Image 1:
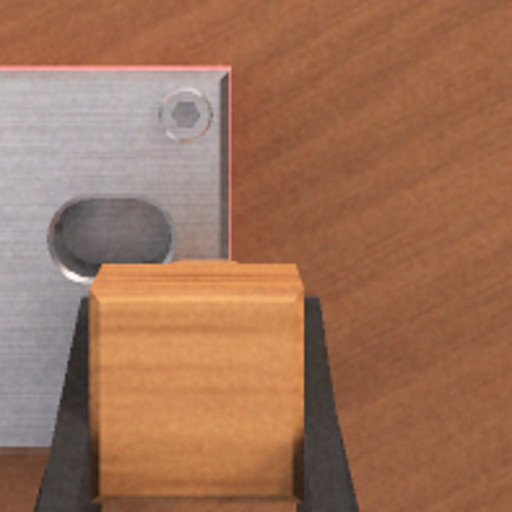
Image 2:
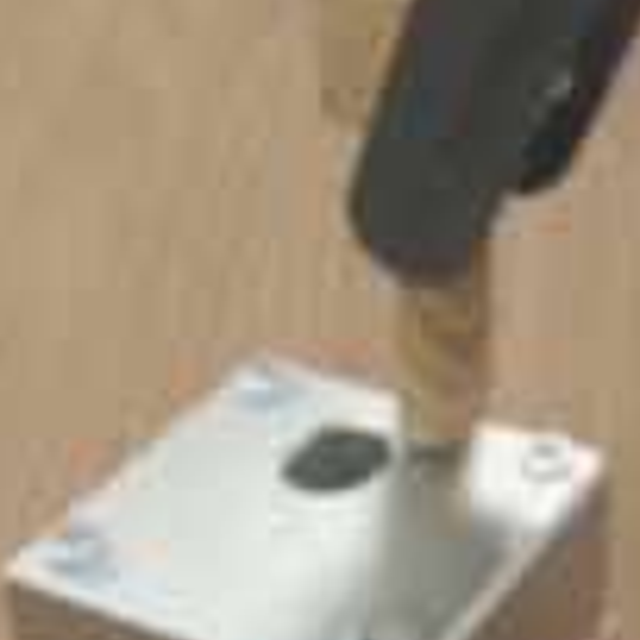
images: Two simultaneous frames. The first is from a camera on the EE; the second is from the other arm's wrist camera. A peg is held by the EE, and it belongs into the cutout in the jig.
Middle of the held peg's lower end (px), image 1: [204, 294]
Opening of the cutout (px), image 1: [112, 238]
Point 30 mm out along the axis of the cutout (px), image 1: [100, 264]
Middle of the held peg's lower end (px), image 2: [442, 412]
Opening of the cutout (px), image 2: [340, 456]
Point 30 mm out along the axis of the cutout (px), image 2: [329, 216]
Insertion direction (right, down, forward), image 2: [-0.01, 0.84, 0.55]
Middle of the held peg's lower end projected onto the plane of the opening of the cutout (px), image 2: [442, 422]
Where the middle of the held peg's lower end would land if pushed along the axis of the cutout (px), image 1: [204, 292]

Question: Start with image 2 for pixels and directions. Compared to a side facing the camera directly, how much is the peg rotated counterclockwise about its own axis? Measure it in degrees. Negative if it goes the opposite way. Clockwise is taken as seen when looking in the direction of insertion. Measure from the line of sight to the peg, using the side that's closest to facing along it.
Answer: -28.4

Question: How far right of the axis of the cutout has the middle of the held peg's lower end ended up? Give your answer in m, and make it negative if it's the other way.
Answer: 0.012

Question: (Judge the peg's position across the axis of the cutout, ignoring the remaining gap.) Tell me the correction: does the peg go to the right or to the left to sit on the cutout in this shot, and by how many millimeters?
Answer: To the left, 12 millimeters

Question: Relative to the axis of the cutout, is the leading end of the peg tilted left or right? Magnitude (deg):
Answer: 0.9° left

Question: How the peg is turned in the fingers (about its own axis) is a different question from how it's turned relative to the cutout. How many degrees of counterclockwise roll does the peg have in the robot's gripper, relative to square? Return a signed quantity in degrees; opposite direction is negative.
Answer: 0.0

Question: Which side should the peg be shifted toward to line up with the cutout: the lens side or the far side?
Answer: the lens side

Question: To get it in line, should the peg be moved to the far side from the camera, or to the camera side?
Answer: To the camera side, 6 mm.

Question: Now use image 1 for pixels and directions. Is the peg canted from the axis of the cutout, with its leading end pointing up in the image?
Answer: Yes

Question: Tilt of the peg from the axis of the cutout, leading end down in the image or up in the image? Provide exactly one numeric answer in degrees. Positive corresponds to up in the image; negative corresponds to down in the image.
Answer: 2.1

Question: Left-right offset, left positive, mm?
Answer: -11 mm

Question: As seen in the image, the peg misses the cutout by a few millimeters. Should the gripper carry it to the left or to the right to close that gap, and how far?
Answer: To the left, 11 mm
